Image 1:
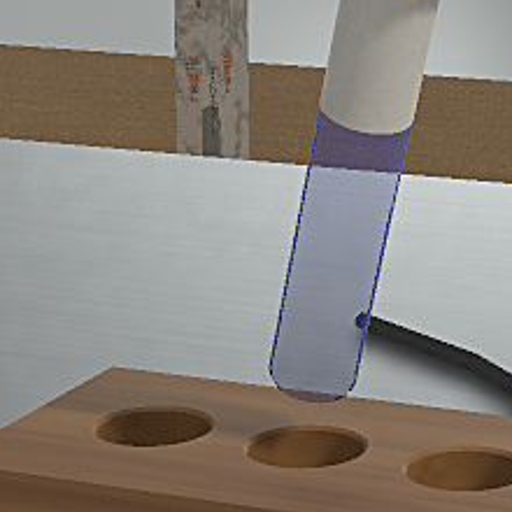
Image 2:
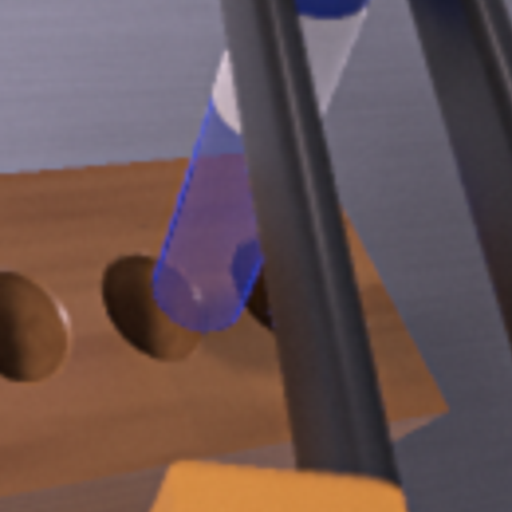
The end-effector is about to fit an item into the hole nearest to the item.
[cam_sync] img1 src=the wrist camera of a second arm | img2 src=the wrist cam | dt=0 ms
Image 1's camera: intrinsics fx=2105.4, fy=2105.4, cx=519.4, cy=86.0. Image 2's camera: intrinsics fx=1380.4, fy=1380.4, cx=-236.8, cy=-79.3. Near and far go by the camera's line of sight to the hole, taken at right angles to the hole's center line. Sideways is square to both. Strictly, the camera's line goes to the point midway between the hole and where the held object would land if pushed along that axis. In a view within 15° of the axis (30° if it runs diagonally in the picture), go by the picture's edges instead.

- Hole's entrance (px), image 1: (305, 446)
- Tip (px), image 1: (311, 379)
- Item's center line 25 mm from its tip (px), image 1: (346, 206)
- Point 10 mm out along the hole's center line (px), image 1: (305, 368)
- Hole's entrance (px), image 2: (154, 304)
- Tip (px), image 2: (195, 296)
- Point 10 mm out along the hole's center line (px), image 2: (195, 271)
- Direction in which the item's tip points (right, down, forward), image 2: [0.02, 0.72, 0.69]
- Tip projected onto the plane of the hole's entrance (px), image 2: (163, 321)
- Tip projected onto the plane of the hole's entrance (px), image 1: (312, 439)

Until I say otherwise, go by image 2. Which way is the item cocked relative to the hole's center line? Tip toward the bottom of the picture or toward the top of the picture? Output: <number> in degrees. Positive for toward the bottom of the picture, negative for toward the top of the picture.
16

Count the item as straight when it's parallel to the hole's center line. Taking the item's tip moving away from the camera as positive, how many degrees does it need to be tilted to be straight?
-11°

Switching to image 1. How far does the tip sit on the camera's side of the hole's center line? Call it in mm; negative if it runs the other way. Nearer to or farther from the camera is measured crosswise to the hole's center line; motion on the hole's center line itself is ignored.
-2.2

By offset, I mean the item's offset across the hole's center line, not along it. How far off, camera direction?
2.2 mm too far from the camera.
